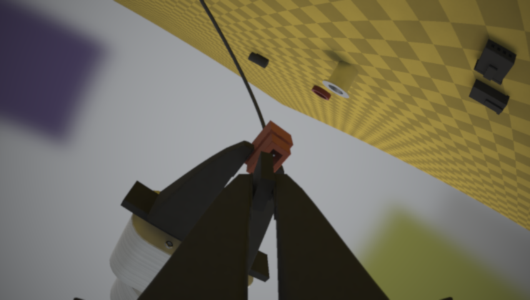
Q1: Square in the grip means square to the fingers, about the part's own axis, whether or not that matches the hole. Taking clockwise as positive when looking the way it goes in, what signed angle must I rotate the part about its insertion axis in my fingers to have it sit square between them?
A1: -17°
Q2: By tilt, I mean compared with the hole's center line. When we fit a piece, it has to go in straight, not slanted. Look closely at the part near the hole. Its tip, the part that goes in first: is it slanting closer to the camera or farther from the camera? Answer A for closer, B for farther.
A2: A
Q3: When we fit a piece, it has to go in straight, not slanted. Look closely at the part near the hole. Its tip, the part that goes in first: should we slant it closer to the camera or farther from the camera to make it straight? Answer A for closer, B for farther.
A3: B
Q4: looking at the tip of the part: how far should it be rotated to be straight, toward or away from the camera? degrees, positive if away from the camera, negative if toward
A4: +3°
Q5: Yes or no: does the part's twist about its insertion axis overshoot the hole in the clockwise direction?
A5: No
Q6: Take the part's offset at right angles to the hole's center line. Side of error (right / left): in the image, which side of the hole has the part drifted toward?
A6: Left
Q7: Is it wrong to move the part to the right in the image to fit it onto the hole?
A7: No
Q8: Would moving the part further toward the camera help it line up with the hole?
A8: No
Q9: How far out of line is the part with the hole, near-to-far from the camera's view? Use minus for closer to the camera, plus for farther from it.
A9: -2.9 mm
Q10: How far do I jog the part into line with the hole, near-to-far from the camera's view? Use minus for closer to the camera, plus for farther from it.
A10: +2.9 mm
